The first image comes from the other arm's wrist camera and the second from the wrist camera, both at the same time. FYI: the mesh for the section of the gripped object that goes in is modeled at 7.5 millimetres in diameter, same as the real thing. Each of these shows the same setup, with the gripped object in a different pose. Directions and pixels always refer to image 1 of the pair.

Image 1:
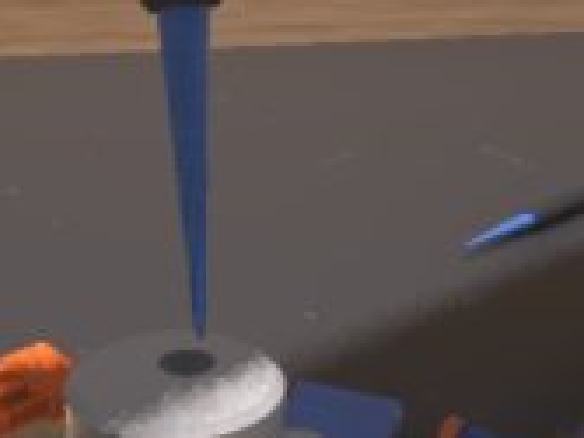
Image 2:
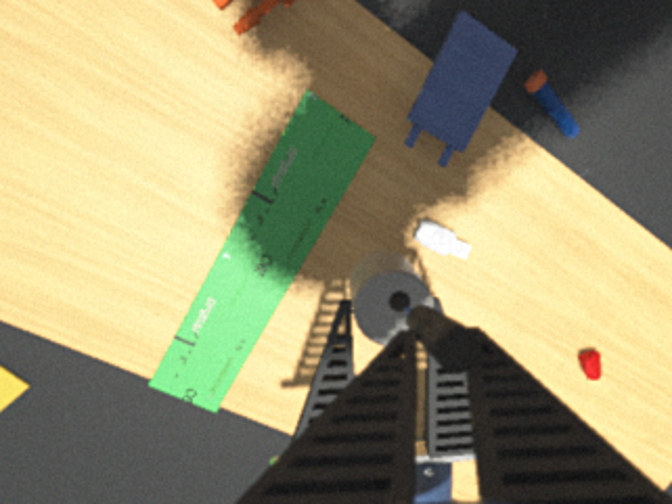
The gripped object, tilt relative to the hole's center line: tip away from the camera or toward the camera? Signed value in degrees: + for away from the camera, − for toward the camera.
-12
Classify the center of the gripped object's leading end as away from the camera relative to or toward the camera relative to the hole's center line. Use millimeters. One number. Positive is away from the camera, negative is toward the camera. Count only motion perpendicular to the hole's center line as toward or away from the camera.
-1.6

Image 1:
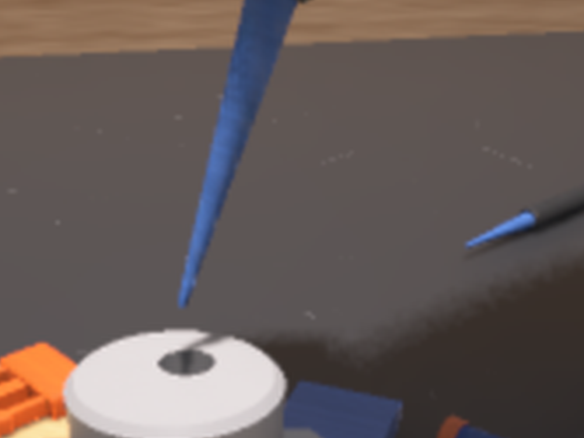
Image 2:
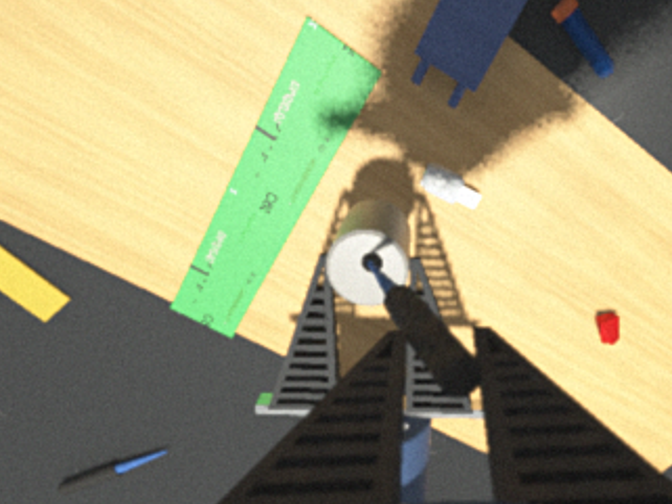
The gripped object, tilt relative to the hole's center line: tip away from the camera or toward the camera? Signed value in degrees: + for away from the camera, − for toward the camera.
-7
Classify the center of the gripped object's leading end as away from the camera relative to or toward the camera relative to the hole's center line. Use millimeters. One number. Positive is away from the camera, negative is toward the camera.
3.5

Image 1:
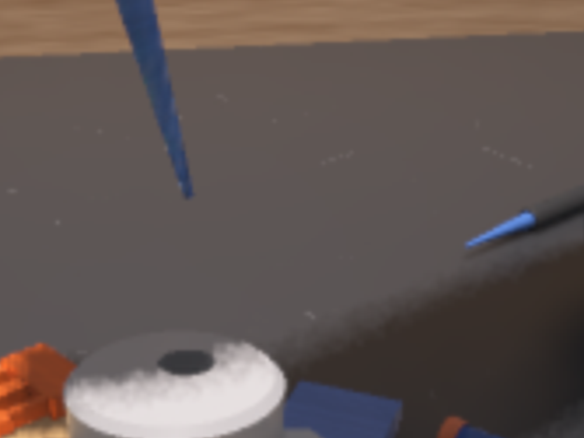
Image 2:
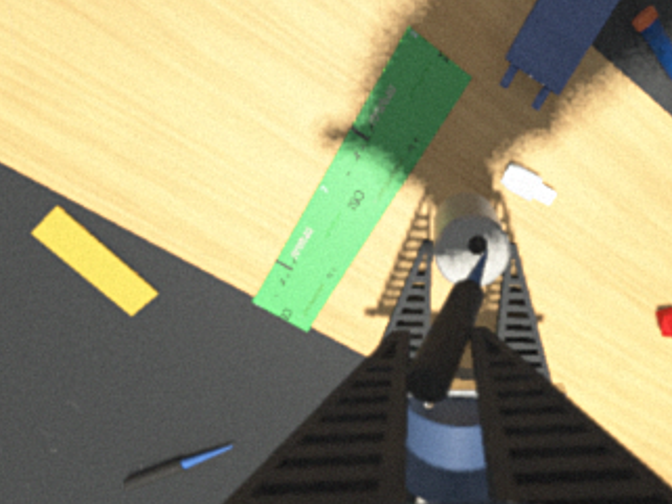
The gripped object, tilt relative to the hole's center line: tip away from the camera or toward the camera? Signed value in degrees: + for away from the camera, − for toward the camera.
1
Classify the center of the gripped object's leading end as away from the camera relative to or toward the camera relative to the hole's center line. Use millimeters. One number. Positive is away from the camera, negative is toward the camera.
6.0

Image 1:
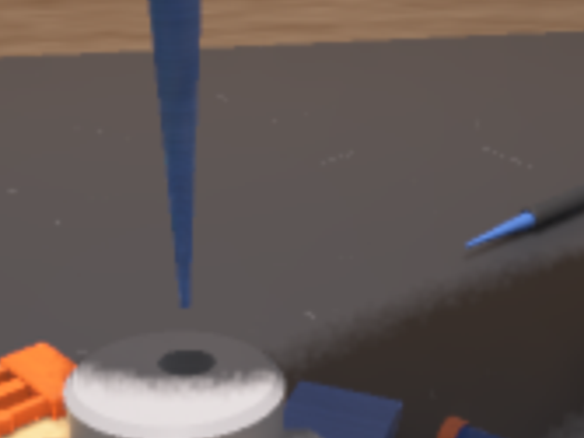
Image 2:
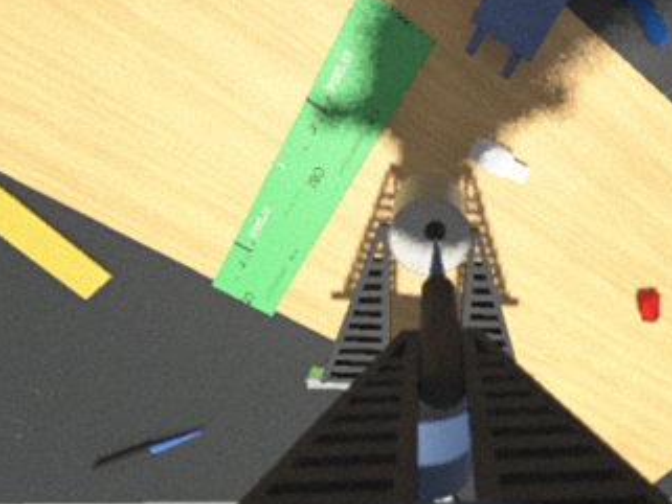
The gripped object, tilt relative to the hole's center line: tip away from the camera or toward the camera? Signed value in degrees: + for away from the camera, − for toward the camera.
0
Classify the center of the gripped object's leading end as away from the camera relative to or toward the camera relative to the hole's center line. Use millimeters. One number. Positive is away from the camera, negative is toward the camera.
0.0
